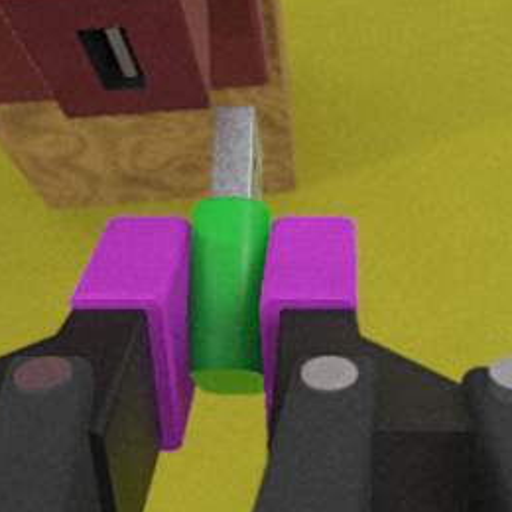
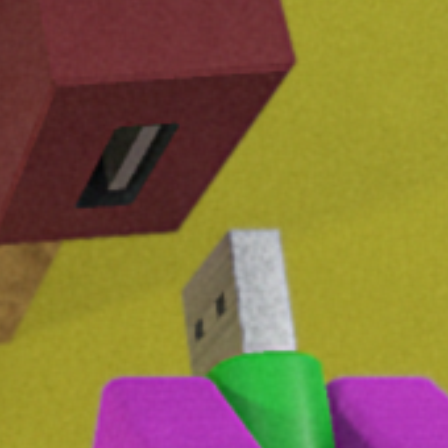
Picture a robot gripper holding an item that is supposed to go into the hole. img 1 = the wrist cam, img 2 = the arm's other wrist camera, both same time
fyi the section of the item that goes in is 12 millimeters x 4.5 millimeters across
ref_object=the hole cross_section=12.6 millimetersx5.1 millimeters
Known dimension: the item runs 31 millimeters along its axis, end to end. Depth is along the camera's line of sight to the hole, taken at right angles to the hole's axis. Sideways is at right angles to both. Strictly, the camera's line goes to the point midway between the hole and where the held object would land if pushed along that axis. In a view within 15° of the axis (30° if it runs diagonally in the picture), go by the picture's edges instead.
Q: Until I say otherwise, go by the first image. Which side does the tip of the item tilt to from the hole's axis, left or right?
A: Right
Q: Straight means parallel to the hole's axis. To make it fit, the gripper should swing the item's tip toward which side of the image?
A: Left
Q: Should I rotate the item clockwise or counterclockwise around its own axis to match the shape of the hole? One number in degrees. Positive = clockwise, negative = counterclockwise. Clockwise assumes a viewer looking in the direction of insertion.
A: 0
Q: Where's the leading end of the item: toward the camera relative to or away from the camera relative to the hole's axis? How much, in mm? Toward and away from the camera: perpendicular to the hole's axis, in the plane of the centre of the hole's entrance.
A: 9.8 mm away
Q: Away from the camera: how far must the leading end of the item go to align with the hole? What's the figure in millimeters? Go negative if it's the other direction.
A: -9.8
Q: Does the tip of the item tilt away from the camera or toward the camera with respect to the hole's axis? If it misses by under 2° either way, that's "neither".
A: neither
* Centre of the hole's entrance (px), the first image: (113, 60)
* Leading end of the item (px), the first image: (240, 129)
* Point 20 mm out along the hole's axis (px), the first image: (114, 232)
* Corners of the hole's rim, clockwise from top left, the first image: (74, 29), (124, 26), (148, 88), (104, 91)
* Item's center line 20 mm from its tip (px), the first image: (234, 288)
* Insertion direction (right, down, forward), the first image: [-0.08, -0.95, 0.30]
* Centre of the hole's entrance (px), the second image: (124, 168)
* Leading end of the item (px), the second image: (227, 260)
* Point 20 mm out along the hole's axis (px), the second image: (169, 397)
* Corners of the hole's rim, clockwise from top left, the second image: (115, 127), (181, 122), (131, 205), (73, 209)
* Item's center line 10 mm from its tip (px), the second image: (241, 363)
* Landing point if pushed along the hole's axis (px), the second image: (220, 228)
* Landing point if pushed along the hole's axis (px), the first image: (238, 105)
